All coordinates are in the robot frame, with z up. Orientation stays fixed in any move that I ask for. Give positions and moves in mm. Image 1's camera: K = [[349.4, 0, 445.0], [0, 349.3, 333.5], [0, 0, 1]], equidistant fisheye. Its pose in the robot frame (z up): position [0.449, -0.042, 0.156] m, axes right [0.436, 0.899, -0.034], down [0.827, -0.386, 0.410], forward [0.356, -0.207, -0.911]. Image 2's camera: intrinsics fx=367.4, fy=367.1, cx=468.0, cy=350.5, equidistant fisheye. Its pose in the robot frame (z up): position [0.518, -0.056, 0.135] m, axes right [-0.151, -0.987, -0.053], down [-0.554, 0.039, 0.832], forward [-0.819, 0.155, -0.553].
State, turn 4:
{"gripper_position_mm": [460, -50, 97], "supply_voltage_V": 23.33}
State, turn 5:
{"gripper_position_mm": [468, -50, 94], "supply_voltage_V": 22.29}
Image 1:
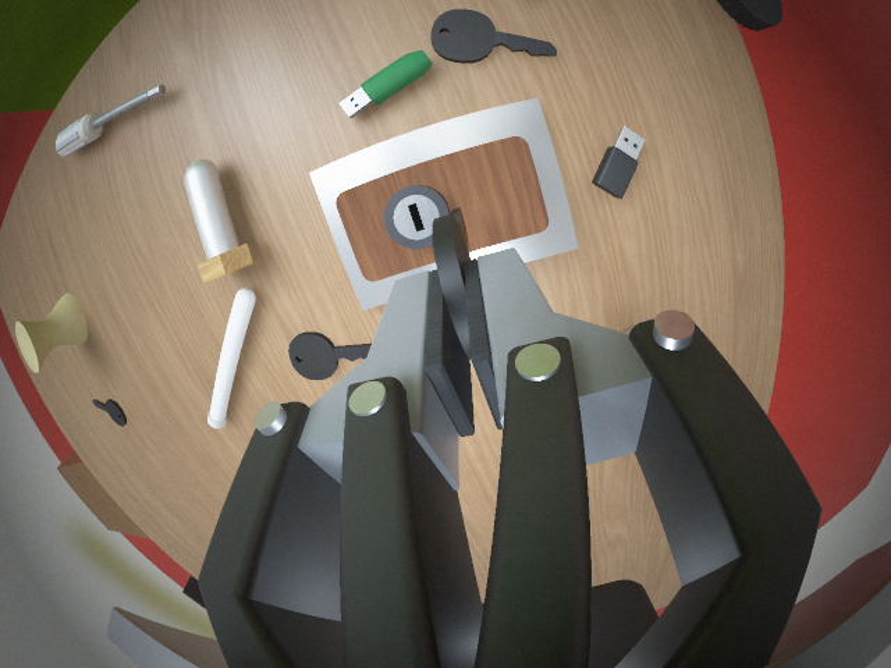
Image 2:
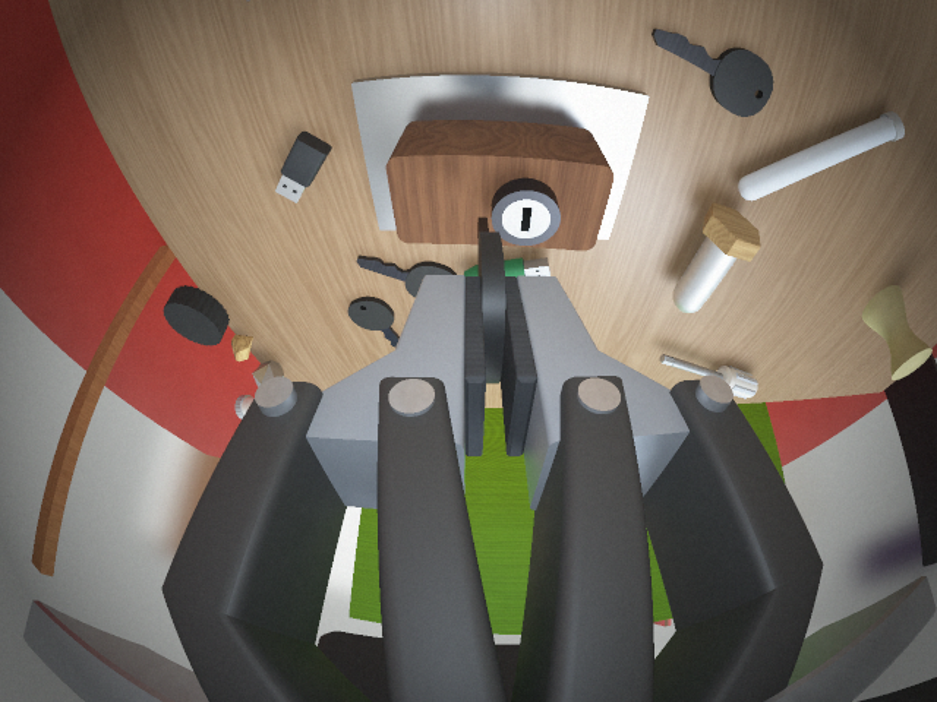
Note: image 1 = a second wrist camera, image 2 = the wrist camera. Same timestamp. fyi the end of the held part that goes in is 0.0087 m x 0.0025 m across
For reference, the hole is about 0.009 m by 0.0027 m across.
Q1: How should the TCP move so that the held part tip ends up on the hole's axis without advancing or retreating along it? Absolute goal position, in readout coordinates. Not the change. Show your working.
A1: Now at [468, -50, 94]
Move by [-4, -13, 0]
x: 468 - 4 = 464
y: -50 - 13 = -63
z: 94 + 0 = 94
Final answer: [464, -63, 94]
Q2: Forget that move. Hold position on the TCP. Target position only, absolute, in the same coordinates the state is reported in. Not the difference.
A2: [468, -50, 94]
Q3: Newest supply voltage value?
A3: 22.29 V
